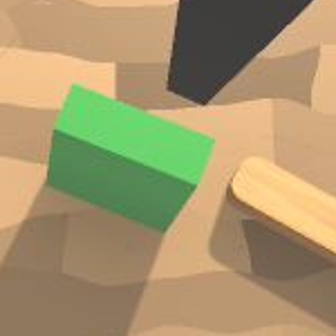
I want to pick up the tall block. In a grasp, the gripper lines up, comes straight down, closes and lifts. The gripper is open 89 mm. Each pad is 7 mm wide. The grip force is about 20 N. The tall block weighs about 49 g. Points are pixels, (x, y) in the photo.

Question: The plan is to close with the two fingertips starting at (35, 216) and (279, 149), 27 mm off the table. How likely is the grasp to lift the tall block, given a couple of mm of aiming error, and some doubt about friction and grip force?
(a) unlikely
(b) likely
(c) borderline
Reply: c
